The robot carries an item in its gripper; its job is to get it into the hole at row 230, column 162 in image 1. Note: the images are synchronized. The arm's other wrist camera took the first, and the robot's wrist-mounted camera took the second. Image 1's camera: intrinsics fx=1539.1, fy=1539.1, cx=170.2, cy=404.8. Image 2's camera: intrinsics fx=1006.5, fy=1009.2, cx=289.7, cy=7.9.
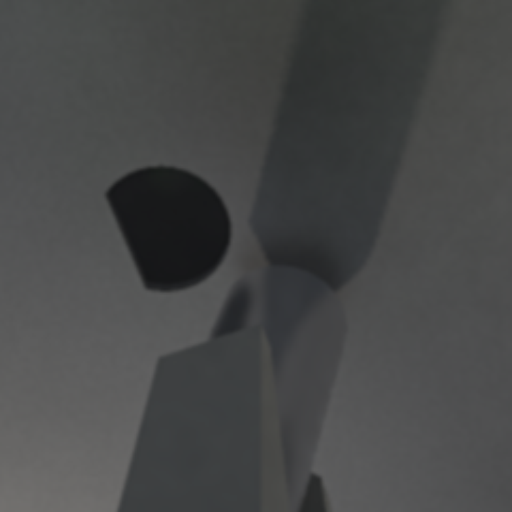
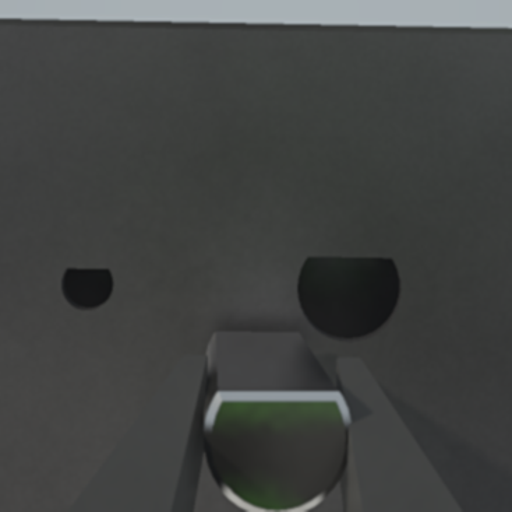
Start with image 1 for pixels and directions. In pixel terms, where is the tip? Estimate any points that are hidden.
(283, 322)
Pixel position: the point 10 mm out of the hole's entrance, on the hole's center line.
(154, 270)
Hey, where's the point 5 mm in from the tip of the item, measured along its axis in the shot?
(276, 343)
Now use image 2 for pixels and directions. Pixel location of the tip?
(256, 361)
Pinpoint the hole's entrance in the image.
(349, 288)
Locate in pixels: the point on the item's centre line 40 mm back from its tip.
(274, 425)
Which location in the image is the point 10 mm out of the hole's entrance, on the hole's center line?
(354, 304)
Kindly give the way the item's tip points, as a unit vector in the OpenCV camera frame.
[-0.08, 0.19, 0.98]
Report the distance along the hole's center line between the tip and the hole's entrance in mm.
3.7 mm
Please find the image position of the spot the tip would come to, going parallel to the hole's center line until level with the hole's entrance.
(256, 354)
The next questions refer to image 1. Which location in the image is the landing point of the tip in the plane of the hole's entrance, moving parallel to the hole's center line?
(283, 307)
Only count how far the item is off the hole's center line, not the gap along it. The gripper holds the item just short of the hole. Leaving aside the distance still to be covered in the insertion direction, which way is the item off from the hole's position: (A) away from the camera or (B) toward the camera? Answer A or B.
A
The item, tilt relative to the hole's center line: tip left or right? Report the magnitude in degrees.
Right, 8 degrees
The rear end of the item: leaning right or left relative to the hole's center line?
Left
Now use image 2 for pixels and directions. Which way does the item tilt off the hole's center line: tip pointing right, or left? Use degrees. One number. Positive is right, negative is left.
-4
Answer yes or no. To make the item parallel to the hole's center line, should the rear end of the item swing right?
No
